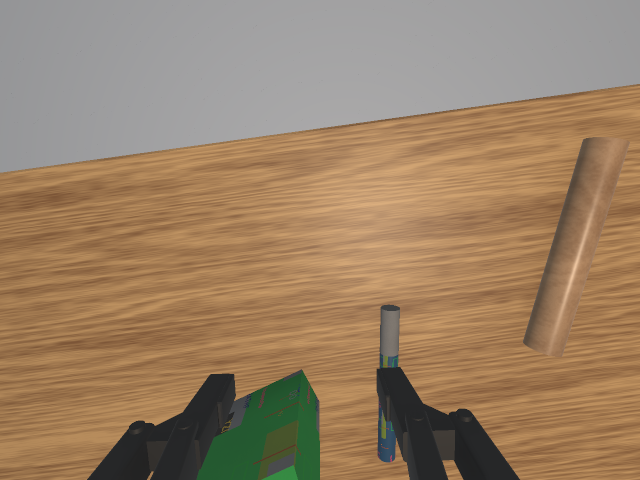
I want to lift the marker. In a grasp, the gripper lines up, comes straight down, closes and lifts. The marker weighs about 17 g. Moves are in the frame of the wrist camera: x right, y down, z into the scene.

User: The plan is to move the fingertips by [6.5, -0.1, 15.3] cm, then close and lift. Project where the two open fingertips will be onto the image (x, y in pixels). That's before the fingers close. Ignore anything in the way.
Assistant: [354, 308] and [422, 306]

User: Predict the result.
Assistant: It's held firmly, and lifts cleanly.

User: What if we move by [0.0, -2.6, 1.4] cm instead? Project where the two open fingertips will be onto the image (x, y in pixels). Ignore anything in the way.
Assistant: [242, 315] and [371, 310]

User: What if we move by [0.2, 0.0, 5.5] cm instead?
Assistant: [262, 344] and [364, 341]

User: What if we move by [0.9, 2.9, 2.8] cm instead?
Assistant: [267, 418] and [385, 414]

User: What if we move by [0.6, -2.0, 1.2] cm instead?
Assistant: [254, 328] and [384, 324]

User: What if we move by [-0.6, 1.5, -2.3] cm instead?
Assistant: [203, 453] and [370, 446]

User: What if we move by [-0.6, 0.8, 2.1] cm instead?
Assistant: [233, 383] and [356, 378]

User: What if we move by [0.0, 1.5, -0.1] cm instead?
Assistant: [234, 422] and [376, 417]

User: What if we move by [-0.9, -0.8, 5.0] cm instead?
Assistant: [240, 333] and [345, 329]
